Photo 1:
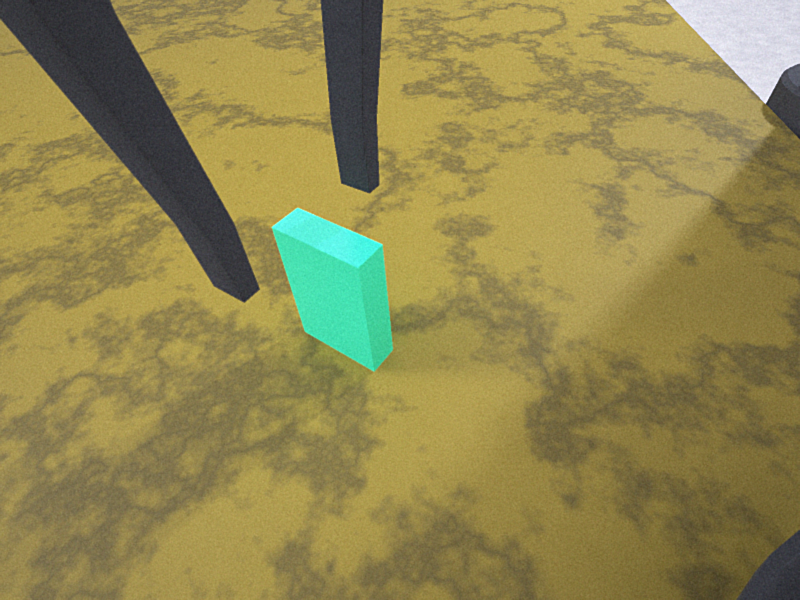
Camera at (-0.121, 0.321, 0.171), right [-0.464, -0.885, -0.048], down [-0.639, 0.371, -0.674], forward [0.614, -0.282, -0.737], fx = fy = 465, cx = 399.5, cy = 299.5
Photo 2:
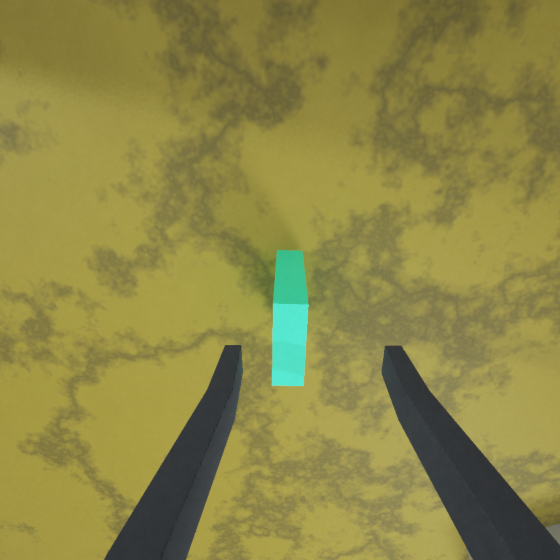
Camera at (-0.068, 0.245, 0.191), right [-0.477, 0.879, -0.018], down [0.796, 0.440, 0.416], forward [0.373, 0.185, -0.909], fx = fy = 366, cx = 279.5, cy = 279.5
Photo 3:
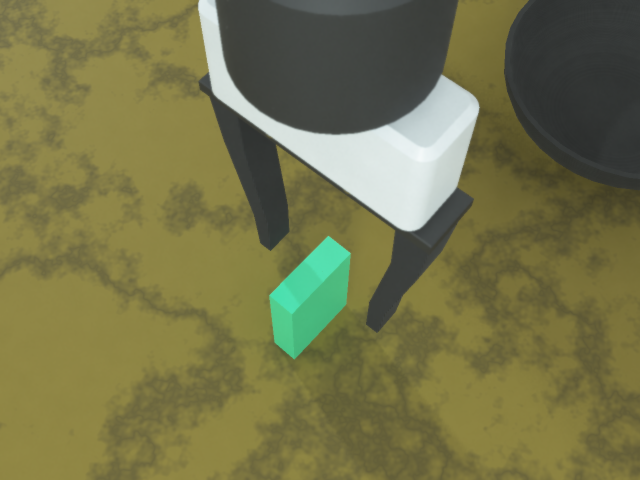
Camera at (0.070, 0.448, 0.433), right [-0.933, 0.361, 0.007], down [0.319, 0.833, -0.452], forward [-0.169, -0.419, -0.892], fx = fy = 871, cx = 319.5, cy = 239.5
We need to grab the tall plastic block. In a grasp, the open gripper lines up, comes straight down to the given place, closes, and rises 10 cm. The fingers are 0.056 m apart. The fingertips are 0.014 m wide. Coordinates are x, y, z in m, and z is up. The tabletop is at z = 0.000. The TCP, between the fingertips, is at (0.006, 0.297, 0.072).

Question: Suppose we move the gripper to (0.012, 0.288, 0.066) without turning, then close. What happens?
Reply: The fingers miss it, and close on air.

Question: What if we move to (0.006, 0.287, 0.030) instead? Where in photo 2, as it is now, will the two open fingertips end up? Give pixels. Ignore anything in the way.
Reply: (234, 300) and (347, 300)

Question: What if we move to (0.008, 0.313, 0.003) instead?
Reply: (278, 300) and (375, 300)

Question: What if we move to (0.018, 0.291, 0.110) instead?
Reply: (195, 453) and (374, 454)

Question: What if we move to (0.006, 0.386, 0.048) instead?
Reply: (406, 400) and (518, 401)
